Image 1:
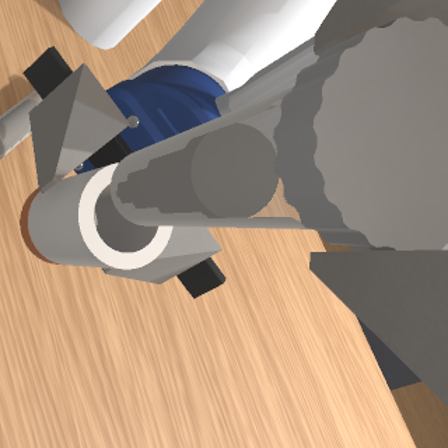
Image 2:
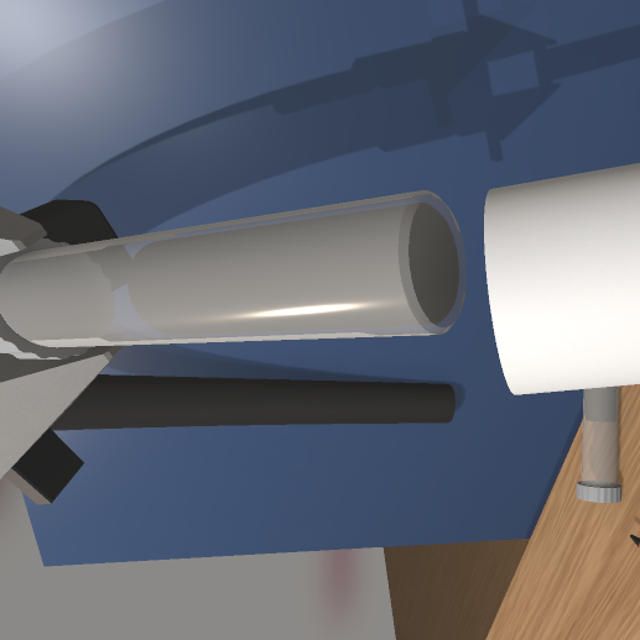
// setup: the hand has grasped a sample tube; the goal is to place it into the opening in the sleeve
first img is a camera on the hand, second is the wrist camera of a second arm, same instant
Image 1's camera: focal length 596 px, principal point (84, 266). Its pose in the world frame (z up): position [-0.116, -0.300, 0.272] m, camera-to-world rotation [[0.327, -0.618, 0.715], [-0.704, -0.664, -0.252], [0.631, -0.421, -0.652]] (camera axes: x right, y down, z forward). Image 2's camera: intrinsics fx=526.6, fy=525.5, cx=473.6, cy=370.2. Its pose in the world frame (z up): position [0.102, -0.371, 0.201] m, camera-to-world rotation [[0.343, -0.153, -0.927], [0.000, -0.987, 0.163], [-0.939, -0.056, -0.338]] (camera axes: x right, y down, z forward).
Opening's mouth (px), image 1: (127, 216)
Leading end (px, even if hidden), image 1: (145, 188)
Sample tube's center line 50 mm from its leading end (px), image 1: (216, 175)
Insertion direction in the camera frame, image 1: [-0.39, -0.03, 0.92]
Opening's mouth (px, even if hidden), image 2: (506, 294)
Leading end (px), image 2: (441, 263)
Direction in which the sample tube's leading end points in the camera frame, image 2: [0.92, 0.00, -0.39]
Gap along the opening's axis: 9 mm
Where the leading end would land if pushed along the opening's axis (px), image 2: (496, 255)
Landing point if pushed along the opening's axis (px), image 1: (132, 190)
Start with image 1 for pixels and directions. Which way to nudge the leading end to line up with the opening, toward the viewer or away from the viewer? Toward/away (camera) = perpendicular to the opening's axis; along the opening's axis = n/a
Toward
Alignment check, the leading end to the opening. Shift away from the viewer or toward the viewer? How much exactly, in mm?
Toward, 3 mm
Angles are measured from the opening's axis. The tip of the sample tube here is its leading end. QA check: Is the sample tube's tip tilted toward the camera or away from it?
The tip is tilted 12° away from the camera.
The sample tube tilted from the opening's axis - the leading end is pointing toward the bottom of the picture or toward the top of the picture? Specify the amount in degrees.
Up, 1 degree
